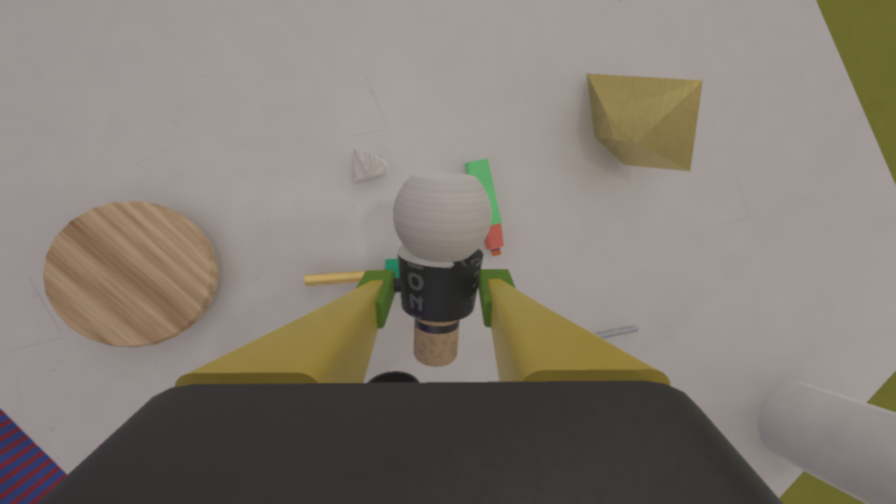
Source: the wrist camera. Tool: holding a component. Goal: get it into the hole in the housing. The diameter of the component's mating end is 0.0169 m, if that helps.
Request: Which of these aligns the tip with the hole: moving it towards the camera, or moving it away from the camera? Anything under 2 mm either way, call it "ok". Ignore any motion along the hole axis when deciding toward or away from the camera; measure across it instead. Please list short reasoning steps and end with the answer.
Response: Tip at (435, 354), hole at (392, 388)
Gap along the axis ≈ 11.8 mm
Pushed straight in, it lands at (435, 380)
Its miss has a component of 5.5 px away from the camera
Scale that way ≈ 1.64 px/mm
Offset = 5.5 / 1.64 = 3.4 mm
So: Towards
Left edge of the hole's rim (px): (366, 389)
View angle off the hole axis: 52°
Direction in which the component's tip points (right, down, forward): [-0.05, 0.95, 0.32]
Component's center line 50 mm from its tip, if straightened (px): (434, 228)
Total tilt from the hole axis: 3°
